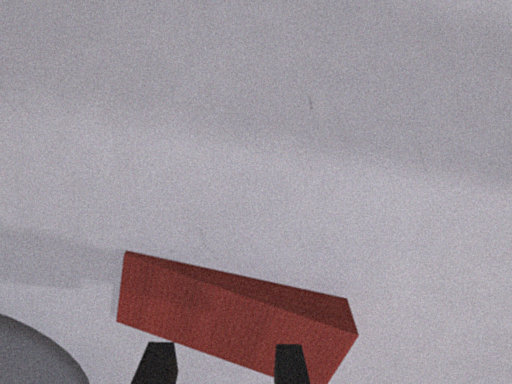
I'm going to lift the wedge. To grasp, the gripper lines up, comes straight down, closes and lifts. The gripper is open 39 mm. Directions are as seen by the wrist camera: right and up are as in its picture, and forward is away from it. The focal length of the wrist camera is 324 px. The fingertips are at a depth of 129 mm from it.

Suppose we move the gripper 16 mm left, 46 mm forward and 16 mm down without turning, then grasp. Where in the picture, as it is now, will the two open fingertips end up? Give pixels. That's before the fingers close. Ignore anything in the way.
(167, 344) and (239, 345)

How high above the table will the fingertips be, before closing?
4 mm

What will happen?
A finger hits the wedge on the way in.

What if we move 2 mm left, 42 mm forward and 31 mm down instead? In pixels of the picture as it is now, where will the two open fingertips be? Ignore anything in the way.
(192, 374) and (266, 375)

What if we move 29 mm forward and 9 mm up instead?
(191, 307) and (271, 309)
